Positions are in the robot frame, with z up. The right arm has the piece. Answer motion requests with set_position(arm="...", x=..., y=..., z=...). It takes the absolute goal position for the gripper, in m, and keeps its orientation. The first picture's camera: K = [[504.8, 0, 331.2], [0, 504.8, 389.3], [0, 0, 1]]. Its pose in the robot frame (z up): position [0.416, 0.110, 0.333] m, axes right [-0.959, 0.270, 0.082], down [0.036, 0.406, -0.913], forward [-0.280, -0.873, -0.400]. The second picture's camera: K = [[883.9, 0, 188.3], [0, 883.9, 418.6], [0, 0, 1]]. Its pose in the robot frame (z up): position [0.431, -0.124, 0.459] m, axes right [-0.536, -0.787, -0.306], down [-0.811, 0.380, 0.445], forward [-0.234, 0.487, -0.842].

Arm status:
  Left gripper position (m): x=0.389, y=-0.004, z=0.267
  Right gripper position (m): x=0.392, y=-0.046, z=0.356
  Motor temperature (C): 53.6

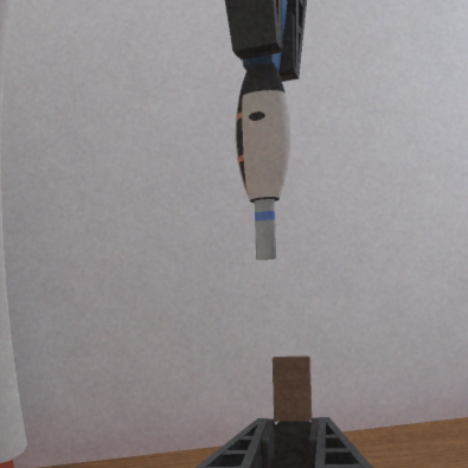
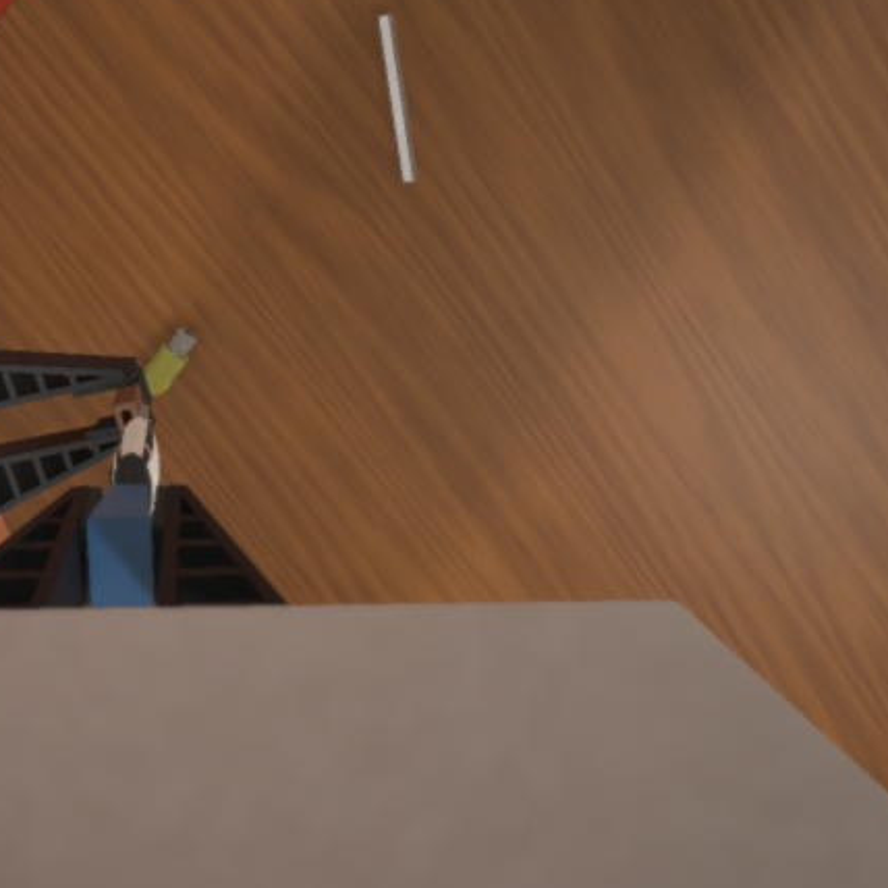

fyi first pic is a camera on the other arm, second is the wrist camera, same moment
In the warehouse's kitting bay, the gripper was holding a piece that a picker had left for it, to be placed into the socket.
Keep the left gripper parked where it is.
set_position(arm="left", x=0.389, y=-0.004, z=0.267)
